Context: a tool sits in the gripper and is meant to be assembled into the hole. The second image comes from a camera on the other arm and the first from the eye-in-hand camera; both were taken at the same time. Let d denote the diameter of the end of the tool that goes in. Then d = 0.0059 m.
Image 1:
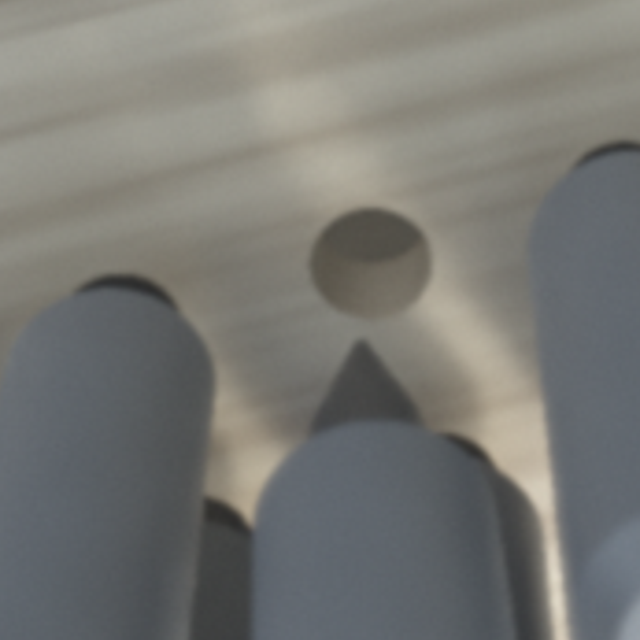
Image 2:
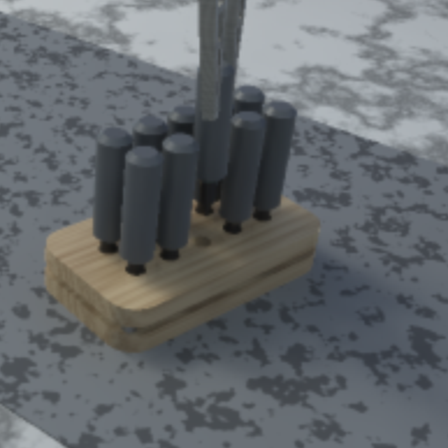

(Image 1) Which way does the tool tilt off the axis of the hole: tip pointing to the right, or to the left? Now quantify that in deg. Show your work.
Tip at (361, 346)
20 mm back along its center line: (377, 560)
If it were straight, that would be at (357, 547)
The difference has a component of 19.7 px to the right
At about 21.18 px/mm, that's 19.7 / 21.18 = 0.9 mm
Its back end leans asin(0.9 / 20) = 3° that way, so its tip points to the left
Final answer: left, 3°
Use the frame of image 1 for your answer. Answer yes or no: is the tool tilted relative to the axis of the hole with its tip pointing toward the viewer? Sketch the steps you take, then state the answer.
If it were straight, the tool would be seen about 28° from end-on
It's seen about 30° from end-on
Its back end leans 30 - 28 = 2° away from the viewer, so its tip points toward the viewer
Final answer: yes
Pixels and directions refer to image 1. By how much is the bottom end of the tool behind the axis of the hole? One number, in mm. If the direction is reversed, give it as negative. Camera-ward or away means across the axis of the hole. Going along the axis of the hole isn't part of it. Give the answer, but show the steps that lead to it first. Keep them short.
Image 1: tip at (361, 346), hole at (371, 263)
Image 2: tip at (206, 216), hole at (201, 241)
Let g be the gap along the axis, d the offset away from image 1's camera, and s the offset to the right in image 1
s ≈ -0.5 mm
In image 1 it looks 4.4 mm out along the axis: 0.44 g + 0.9 d = 4.4
In image 2 it looks 9.0 mm out along the axis: 0.83 g + 0.48 d - 0.28 s = 9.0
Solving: g = 10.9 mm, d = -0.5 mm
Final answer: -0.5
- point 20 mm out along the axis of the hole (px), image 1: (369, 438)
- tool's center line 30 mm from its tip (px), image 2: (211, 137)
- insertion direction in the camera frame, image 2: [-0.03, 0.81, 0.59]
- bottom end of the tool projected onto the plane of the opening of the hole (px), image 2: (203, 242)
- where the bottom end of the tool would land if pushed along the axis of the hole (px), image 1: (362, 256)
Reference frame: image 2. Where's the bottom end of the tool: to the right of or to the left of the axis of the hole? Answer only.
right
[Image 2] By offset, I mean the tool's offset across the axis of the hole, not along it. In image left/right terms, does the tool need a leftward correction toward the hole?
Yes
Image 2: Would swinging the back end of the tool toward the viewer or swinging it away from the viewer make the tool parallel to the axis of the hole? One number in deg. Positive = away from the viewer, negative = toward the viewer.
0
